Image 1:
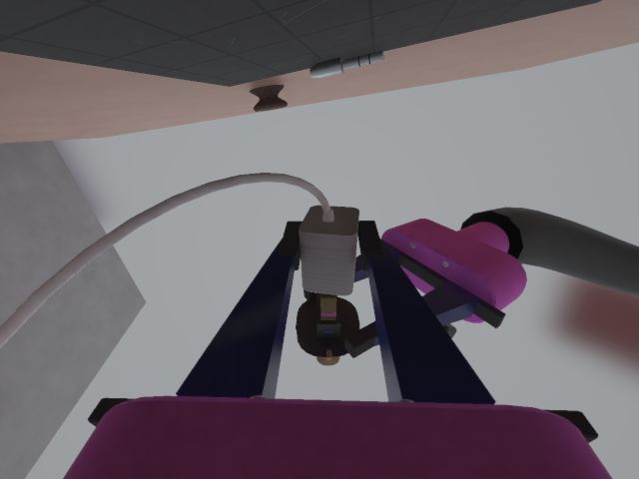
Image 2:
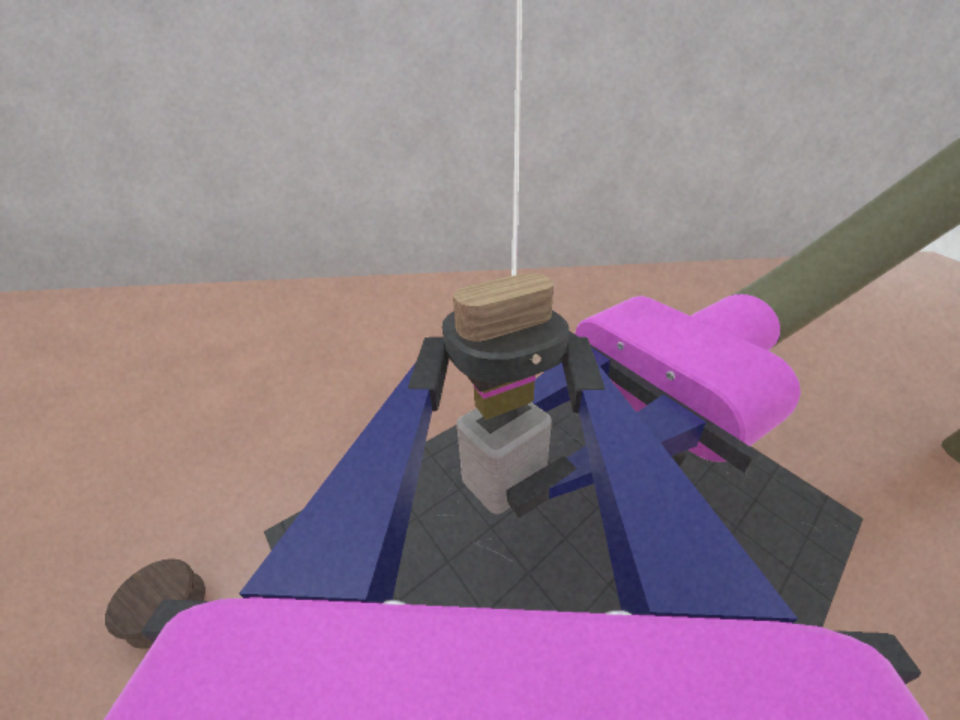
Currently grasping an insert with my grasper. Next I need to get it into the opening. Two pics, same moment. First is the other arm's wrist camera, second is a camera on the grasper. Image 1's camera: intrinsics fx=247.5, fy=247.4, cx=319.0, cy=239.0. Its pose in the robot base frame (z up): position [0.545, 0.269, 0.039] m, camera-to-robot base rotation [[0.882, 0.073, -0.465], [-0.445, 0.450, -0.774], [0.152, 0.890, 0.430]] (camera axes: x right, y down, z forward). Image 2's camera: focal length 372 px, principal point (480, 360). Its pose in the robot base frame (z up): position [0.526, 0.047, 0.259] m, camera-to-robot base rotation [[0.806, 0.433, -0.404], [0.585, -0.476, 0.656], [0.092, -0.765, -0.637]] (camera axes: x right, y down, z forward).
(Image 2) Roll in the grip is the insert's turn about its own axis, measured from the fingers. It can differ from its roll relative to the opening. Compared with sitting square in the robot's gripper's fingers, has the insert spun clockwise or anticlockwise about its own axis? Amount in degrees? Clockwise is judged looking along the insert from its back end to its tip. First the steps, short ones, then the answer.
Across its tip, its midline runs from (480, 413) to (526, 396)
Square in the fingers, that would run from (478, 404) to (530, 405)
So it's rolled about 30° anticlockwise
Answer: Anticlockwise, 30 deg
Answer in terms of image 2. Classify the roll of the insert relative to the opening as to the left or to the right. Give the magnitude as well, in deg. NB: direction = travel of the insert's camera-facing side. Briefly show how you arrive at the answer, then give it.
Across its tip, its midline runs from (480, 413) to (526, 396)
Matched to the opening, that would run from (483, 416) to (523, 393)
So it's rolled about 11° to the left
Answer: Left, 11 deg
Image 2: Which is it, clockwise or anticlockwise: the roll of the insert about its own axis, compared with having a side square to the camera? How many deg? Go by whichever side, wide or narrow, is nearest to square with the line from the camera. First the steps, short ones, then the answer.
Across its tip, its midline runs from (480, 413) to (526, 396)
Square to the camera, that would run from (478, 404) to (530, 405)
So it's rolled about 30° anticlockwise
Answer: Anticlockwise, 30 deg
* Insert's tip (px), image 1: (327, 285)
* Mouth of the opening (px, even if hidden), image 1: (327, 278)
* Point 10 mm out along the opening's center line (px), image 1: (327, 289)
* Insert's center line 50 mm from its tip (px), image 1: (327, 336)
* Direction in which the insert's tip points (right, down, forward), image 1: [-0.01, -0.87, -0.50]
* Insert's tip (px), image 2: (504, 404)
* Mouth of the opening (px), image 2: (504, 414)
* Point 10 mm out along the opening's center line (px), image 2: (504, 397)
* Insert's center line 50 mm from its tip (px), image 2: (504, 304)
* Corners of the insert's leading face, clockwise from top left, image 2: (476, 407), (521, 391), (532, 402), (485, 420)
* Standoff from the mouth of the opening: 5.9 mm
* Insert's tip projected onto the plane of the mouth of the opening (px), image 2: (504, 414)
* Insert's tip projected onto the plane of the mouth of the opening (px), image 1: (327, 278)
